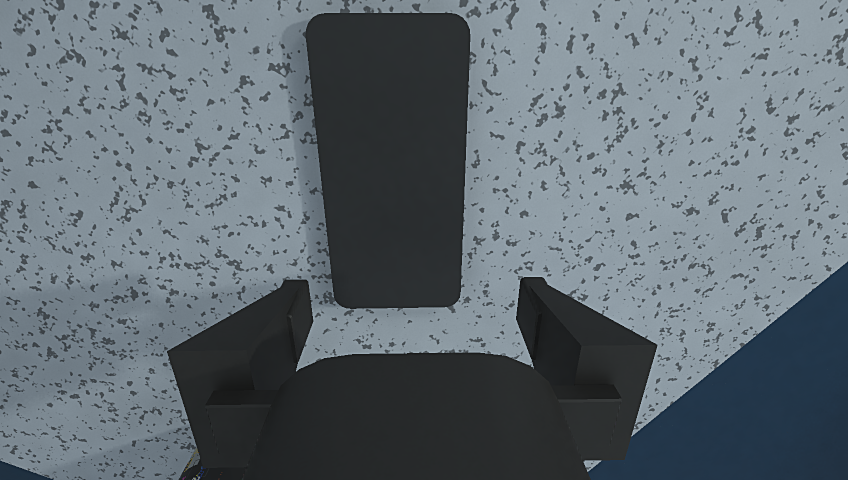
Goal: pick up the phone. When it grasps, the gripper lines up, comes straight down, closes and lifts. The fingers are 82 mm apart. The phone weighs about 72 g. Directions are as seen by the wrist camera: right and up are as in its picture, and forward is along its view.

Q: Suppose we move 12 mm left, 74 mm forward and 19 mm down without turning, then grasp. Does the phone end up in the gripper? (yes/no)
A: no

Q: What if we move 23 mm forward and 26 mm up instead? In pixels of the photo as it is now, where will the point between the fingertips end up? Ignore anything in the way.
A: [416, 236]

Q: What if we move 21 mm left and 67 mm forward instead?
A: [379, 283]

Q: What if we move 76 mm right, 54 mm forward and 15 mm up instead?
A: [562, 256]

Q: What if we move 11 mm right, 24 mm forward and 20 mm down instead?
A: [440, 337]
